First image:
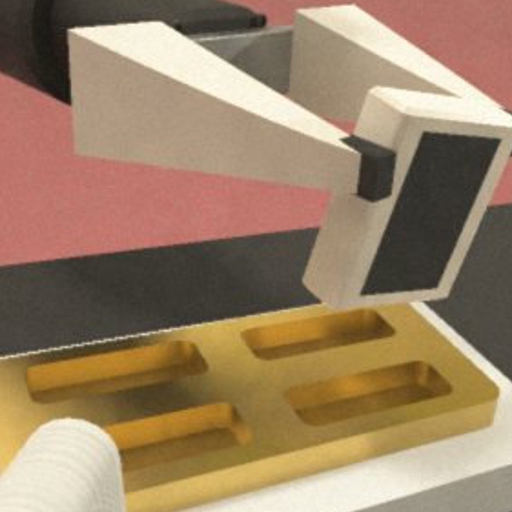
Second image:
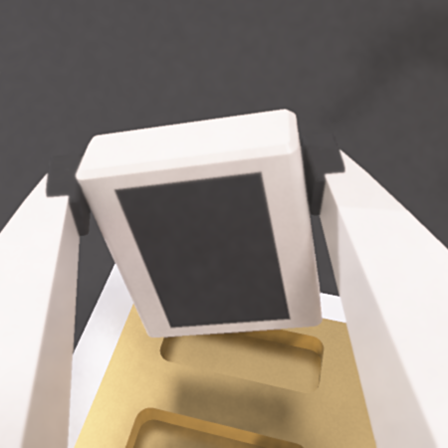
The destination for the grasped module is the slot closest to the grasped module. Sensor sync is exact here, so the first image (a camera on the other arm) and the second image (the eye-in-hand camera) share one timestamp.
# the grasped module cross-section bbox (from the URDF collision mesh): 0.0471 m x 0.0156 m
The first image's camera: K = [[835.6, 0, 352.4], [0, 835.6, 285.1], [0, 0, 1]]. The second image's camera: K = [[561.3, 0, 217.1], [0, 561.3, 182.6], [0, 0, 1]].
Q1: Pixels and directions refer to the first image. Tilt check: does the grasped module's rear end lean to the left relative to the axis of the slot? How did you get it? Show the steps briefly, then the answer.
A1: Bottom at x=376, y=292
50 mm back along its center line: x=440, y=131
If it were straight, that would be at x=399, y=123
The difference has a component of 41.8 px to the right
At about 3.85 px/mm, that's 41.8 / 3.85 = 10.9 mm
Its rear end leans asin(10.9 / 50) = 13° that way, so its bottom points to the left
Answer: no
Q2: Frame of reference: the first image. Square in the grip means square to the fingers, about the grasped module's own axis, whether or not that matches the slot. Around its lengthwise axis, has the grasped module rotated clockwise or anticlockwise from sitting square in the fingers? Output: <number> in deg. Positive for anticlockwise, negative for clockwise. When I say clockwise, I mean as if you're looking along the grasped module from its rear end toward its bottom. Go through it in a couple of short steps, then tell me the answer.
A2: Across its bottom, its midline runs from x=363, y=280 to x=390, y=304
Square in the fingers, that would run from x=360, y=281 to x=392, y=304
So it's rolled about 9° clockwise
Answer: -9
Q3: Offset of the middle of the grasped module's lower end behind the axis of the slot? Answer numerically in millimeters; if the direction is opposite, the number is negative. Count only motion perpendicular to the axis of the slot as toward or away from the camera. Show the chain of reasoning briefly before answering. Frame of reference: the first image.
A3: The first image: bottom at x=376, y=292, slot at x=370, y=391
The second image: bottom at x=234, y=311, slot at x=241, y=348
Let g be the gap along the axis, d the offset away from the first image's camera, and s the offset to the right in the first image
s ≈ -2.2 mm
In the first image it looks 28.1 mm out along the axis: 0.82 g + 0.57 d = 28.1
In the second image it looks 9.6 mm out along the axis: 0.47 g - 0.63 d + 0.62 s = 9.6
Solving: g = 30.5 mm, d = 5.4 mm
Answer: 5.4
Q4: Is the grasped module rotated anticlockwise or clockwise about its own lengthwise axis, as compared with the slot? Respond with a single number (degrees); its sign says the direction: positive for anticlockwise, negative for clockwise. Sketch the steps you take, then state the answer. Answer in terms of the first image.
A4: Across its bottom, its midline runs from x=363, y=280 to x=390, y=304
Matched to the slot, that would run from x=366, y=280 to x=387, y=304
So it's rolled about 11° anticlockwise
Answer: 11
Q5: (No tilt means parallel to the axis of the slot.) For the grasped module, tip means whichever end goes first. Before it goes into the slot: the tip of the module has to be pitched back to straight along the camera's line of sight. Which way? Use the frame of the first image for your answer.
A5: Away from the lens
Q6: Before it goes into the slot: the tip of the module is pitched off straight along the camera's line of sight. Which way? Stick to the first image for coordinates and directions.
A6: Toward the lens
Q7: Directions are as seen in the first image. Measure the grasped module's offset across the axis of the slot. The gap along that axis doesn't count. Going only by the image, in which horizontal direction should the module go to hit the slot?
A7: Rightward
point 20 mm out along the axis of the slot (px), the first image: x=378, y=334
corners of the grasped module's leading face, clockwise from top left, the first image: x=304, y=285, x=414, y=276, x=442, y=298, x=331, y=310
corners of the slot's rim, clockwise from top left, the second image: x=174, y=306, x=325, y=338, x=317, y=396, x=156, y=358
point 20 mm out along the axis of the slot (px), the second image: x=242, y=315
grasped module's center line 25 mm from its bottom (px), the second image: x=215, y=247
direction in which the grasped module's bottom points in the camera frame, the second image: [0.20, 0.77, 0.60]
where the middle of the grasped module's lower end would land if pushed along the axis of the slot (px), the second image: x=234, y=364
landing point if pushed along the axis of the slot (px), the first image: x=364, y=380
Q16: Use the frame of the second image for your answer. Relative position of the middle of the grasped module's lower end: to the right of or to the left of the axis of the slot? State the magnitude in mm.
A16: 2.3 mm left
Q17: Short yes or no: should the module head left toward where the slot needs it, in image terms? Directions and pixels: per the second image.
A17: No
